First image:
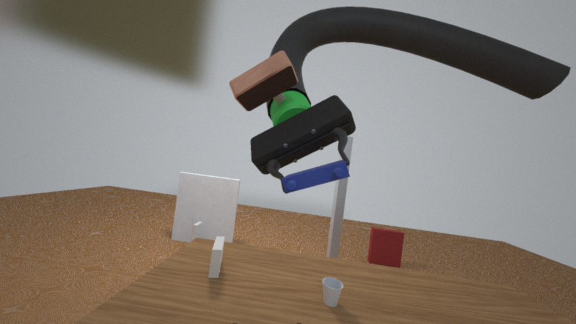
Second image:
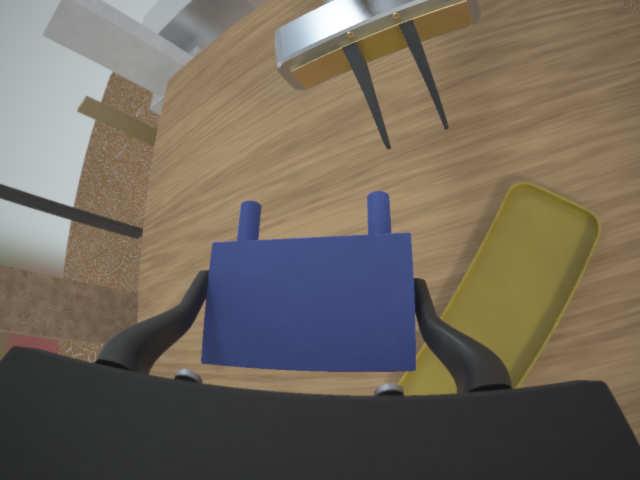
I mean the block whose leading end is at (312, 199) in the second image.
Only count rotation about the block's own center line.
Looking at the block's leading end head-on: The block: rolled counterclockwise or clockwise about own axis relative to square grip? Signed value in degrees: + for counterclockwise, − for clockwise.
-10

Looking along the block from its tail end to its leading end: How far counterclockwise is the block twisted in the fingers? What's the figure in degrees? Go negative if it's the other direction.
10

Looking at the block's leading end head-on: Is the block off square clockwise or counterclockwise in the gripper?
Clockwise

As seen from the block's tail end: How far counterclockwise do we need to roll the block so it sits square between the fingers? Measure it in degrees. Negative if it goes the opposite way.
-10
